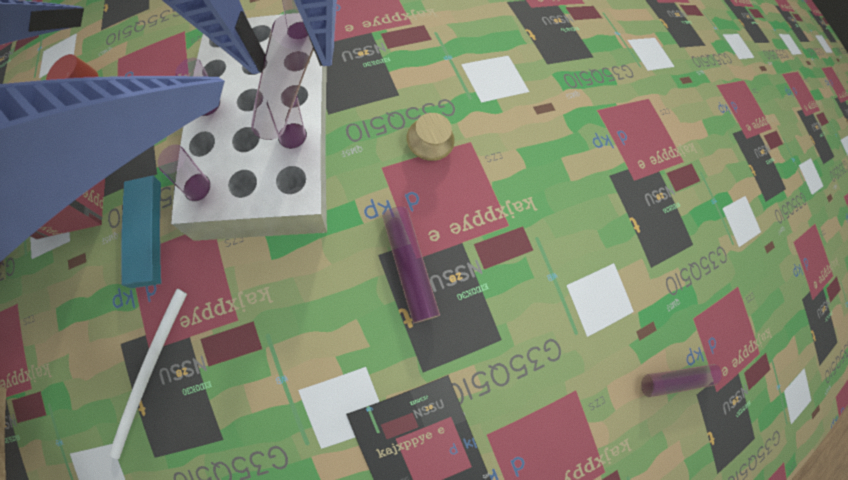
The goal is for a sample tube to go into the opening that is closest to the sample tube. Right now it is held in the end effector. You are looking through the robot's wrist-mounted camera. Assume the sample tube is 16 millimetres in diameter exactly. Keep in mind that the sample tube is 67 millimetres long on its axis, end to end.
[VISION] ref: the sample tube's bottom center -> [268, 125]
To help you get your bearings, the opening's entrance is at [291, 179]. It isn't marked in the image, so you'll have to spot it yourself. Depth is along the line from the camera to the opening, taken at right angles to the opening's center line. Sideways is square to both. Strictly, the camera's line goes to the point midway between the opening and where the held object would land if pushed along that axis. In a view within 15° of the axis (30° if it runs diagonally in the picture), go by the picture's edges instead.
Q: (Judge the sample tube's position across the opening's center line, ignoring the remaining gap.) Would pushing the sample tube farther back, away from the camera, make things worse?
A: Yes
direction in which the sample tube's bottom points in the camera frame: [-0.44, 0.22, 0.87]
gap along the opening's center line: 48.0 mm
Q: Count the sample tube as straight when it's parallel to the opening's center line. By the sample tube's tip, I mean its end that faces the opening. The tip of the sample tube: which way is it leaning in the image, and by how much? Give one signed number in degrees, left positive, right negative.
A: 16°
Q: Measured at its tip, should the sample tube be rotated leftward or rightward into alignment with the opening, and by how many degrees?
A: Rightward, 16°
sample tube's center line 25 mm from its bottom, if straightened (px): [256, 94]
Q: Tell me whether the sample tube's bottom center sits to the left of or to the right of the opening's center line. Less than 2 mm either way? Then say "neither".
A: neither
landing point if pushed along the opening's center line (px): [285, 169]
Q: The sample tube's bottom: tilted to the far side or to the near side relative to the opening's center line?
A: far side
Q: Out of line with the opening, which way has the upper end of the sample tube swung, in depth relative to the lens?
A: Toward the lens
